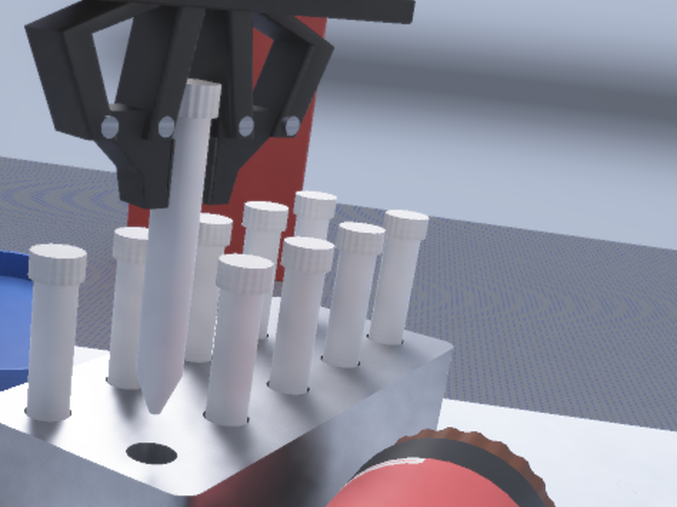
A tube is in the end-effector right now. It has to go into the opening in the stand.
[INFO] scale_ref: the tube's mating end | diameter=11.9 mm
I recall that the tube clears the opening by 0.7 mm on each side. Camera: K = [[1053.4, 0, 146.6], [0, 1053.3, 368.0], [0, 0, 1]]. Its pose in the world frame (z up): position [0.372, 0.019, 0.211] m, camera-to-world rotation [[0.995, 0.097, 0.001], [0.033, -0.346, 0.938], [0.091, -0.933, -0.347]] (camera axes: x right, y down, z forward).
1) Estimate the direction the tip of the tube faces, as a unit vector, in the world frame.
[0.00, 0.00, -1.00]
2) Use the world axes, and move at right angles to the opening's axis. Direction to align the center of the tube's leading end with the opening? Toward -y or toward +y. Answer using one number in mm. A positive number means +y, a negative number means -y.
-0.7
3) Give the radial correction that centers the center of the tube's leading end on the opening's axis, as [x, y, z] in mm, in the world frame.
[0.3, -0.7, 0.0]
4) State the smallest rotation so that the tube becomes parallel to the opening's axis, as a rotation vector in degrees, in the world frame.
[0, 0, 0]
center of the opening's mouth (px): [151, 453]
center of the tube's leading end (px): [154, 412]
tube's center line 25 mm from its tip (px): [164, 318]
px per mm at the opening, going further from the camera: 1.6
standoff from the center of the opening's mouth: 11.0 mm
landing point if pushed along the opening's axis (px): [150, 452]
